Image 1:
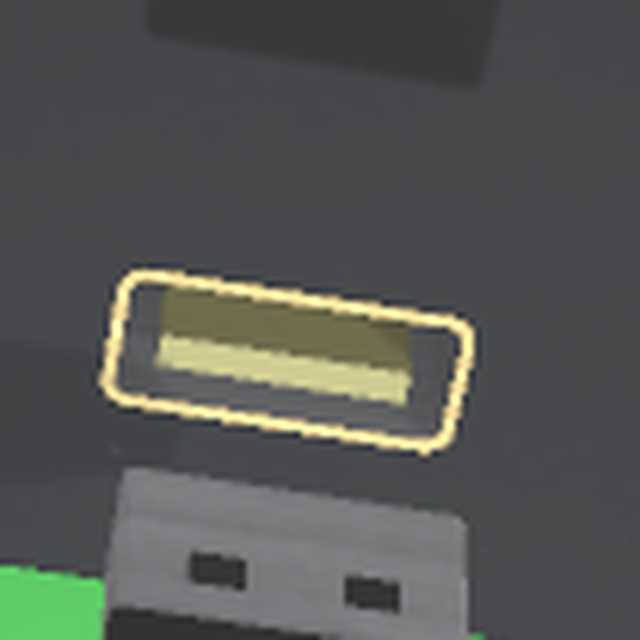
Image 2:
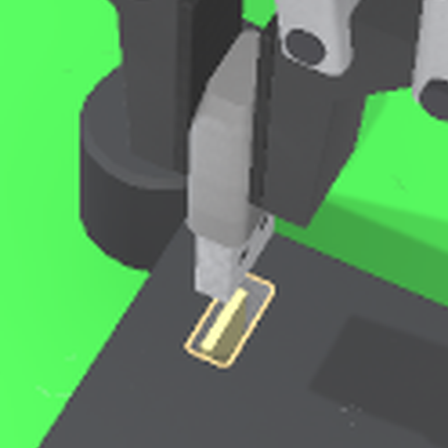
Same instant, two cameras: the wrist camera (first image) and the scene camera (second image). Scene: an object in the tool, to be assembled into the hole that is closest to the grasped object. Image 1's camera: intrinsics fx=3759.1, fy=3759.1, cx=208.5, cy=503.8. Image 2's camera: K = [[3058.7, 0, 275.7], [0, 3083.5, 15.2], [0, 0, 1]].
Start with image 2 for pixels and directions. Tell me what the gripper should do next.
It's lined up and straight, so slide it straight in.
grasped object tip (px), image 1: (284, 539)
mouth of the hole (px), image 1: (287, 361)
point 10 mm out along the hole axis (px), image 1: (284, 510)
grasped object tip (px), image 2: (234, 260)
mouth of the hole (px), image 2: (230, 317)
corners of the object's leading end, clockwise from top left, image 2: (240, 216), (274, 231), (228, 305), (193, 290)
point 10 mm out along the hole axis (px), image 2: (233, 269)
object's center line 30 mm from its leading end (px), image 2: (244, 100)
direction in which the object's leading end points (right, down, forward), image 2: [-0.05, 0.64, 0.77]
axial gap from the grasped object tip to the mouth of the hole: 12 mm
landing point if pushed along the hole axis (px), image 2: (230, 317)
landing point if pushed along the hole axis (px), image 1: (287, 361)
